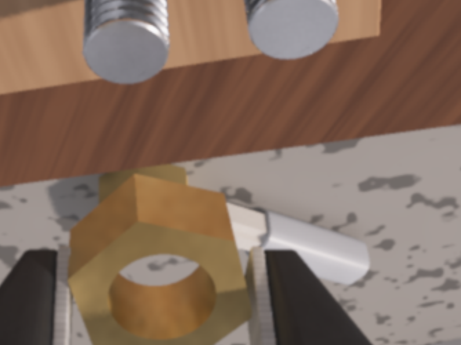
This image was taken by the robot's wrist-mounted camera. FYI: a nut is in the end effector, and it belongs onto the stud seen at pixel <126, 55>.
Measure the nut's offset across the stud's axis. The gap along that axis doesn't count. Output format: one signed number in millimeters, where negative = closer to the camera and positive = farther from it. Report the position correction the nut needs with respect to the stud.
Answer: -12
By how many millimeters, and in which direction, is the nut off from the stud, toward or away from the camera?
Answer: 12 mm away from the camera
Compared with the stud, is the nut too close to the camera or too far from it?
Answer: Too far
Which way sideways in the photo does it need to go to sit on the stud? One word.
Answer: left
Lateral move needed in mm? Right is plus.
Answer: -4 mm
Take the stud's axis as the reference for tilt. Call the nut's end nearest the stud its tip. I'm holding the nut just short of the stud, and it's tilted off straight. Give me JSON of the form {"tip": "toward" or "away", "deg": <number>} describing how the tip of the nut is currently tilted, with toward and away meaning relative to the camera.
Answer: {"tip": "away", "deg": 21}
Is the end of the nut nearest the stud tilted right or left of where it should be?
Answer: left
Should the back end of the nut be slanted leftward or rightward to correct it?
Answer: It should be slanted leftward.
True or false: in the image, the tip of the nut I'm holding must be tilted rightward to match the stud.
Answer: True
